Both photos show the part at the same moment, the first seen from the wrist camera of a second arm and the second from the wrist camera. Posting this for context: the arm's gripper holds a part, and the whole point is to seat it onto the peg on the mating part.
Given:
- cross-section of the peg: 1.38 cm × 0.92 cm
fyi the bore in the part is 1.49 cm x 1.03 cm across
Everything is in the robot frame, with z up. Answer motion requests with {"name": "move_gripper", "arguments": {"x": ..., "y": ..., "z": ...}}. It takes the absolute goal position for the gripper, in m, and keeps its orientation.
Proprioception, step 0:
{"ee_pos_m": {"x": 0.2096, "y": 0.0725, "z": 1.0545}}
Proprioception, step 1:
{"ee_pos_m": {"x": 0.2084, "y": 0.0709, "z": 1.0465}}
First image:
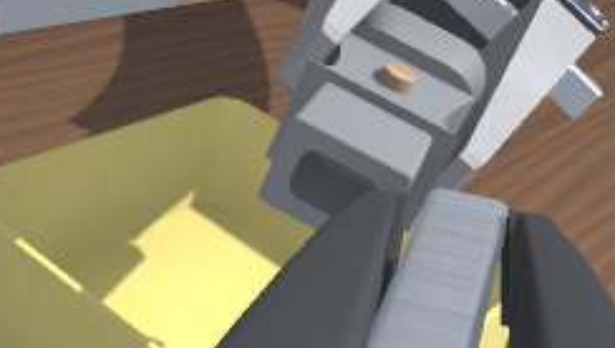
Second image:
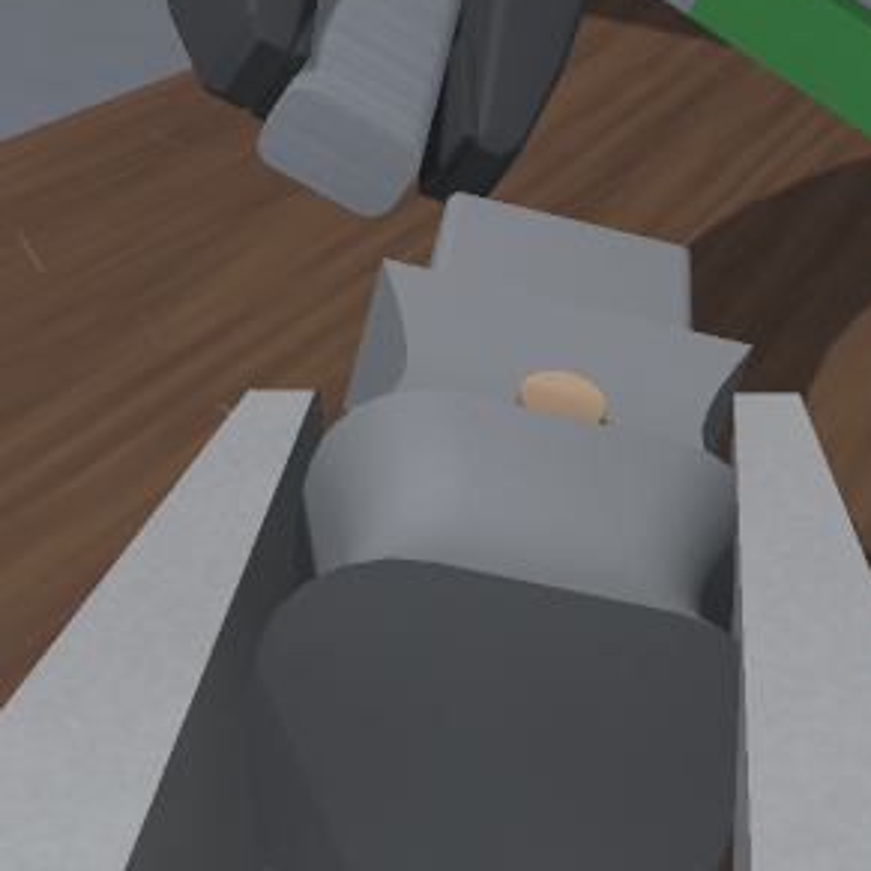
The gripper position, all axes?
{"x": 0.2084, "y": 0.0709, "z": 1.0465}
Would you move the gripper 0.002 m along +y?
{"name": "move_gripper", "arguments": {"x": 0.2084, "y": 0.0729, "z": 1.0465}}
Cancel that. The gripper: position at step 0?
{"x": 0.2096, "y": 0.0725, "z": 1.0545}
